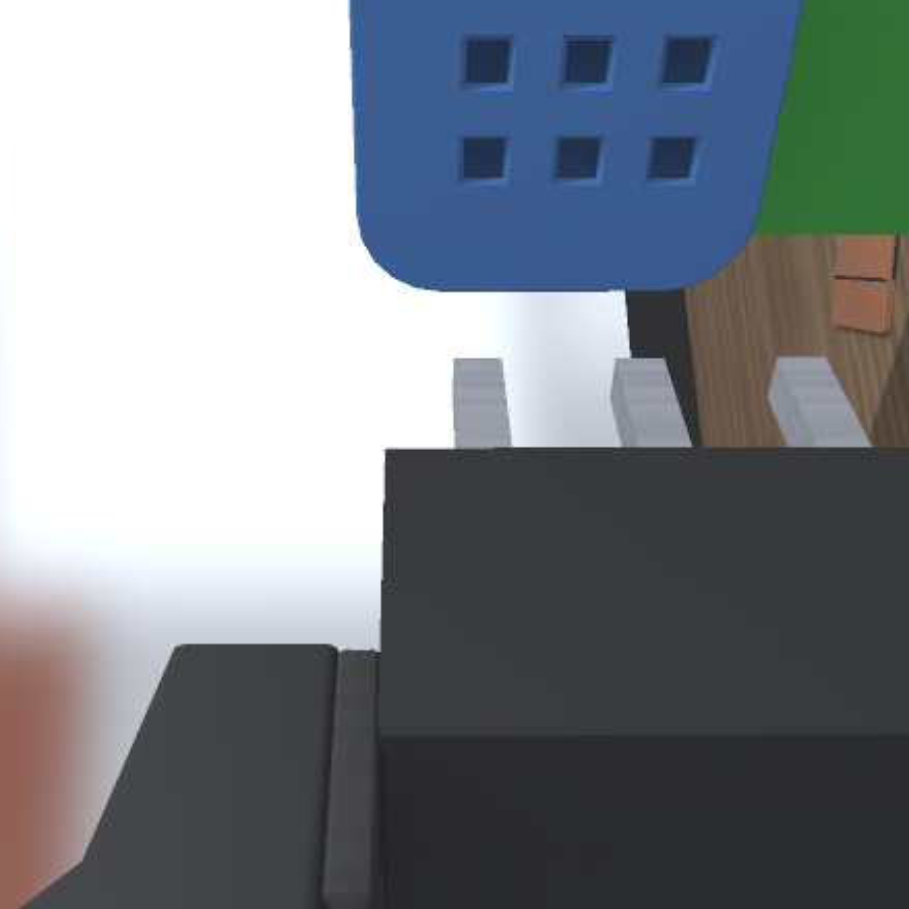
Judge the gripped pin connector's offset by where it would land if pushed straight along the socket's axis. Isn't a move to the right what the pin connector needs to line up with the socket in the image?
Yes
